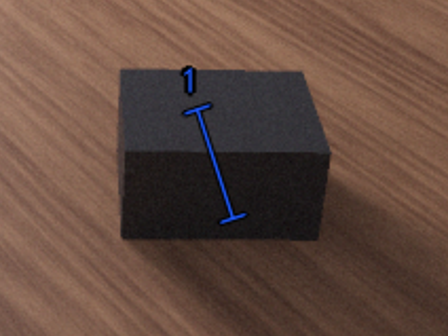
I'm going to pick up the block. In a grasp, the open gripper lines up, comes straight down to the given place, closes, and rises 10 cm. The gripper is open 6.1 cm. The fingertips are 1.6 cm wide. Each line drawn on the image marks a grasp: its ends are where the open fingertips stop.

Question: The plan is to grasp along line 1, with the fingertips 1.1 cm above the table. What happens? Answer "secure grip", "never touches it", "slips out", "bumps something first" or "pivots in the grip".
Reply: secure grip
